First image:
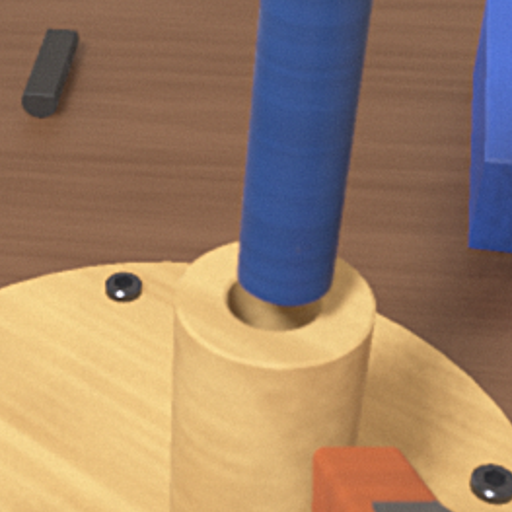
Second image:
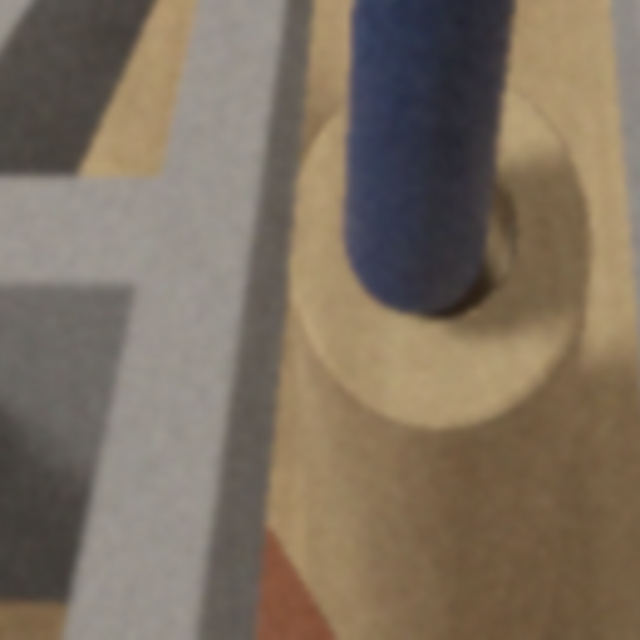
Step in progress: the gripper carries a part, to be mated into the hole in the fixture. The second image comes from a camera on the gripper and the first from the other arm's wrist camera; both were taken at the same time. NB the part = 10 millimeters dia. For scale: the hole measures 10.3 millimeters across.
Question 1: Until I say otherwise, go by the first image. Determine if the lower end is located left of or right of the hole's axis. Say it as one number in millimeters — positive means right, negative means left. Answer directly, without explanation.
0.9
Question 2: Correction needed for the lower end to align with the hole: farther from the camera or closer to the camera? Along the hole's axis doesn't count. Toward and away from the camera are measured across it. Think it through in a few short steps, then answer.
The first image: lower end at (284, 279), hole at (274, 297)
The second image: lower end at (415, 229), hole at (440, 228)
Let g be the gap along the axis, d the offset away from the first image's camera, and s the offset to the right in the first image
s ≈ 0.9 mm
In the first image it looks 2.0 mm out along the axis: 0.76 g + 0.65 d = 2.0
In the second image it looks -1.7 mm across the axis (right is positive): 0.83 d + 0.55 s = -1.7
Solving: g = 4.9 mm, d = -2.6 mm
Final answer: Farther
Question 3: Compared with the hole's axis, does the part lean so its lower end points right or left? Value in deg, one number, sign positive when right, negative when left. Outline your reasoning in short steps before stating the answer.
Lower end at (284, 279)
30 mm back along its center line: (313, 22)
If it were straight, that would be at (306, 26)
The difference has a component of 6.7 px right
At about 11.2 px/mm, that's 6.7 / 11.2 = 0.6 mm
Its back end leans asin(0.6 / 30) = 1° that way, so its lower end points left
Final answer: -1
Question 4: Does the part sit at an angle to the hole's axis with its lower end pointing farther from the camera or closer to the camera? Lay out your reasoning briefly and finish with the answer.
If it were straight, the part would be seen about 51° from end-on
It's seen about 52° from end-on
Its back end leans 52 - 51 = 1° farther from the camera, so its lower end points closer to the camera
Final answer: Closer
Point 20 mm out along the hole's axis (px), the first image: (287, 144)
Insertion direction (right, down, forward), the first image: [0.06, 0.78, 0.62]
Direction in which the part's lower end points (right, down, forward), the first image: [0.04, 0.80, 0.60]
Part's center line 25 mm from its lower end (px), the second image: (431, 23)
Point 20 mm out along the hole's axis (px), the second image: (444, 73)
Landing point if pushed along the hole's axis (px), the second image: (414, 265)
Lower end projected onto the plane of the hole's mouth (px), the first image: (280, 314)
